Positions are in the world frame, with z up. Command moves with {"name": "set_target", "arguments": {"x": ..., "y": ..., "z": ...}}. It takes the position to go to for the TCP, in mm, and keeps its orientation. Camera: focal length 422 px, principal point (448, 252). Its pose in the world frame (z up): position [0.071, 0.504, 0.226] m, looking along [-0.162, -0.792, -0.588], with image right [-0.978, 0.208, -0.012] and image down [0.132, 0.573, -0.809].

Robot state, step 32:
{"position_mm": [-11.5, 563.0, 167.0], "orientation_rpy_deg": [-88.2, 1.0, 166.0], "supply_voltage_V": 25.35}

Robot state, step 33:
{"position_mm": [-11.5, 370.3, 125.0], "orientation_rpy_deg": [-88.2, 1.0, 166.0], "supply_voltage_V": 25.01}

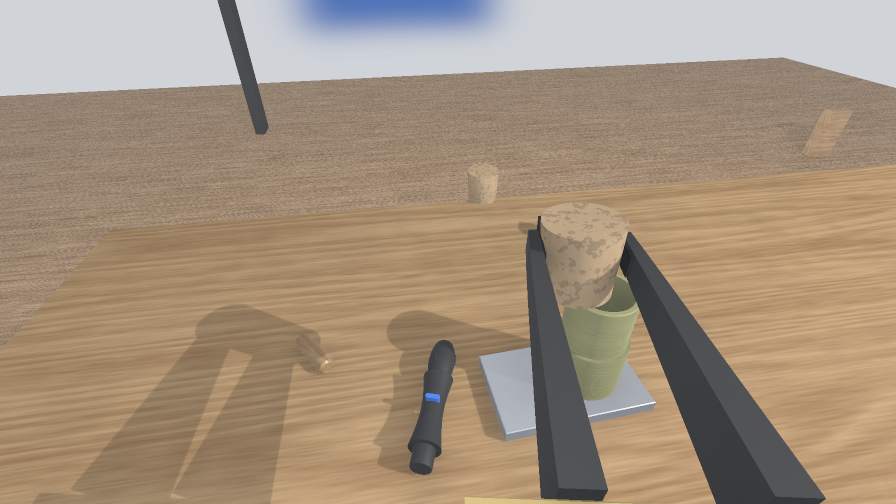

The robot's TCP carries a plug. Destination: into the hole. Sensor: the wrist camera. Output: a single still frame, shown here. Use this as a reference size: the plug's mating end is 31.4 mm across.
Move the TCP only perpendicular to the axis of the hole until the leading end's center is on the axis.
{"name": "set_target", "arguments": {"x": -45.6, "y": 345.7, "z": 125.0}}

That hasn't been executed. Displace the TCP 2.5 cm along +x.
{"name": "set_target", "arguments": {"x": 13.5, "y": 370.3, "z": 125.0}}

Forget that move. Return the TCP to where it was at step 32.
{"name": "set_target", "arguments": {"x": -11.5, "y": 563.0, "z": 167.0}}
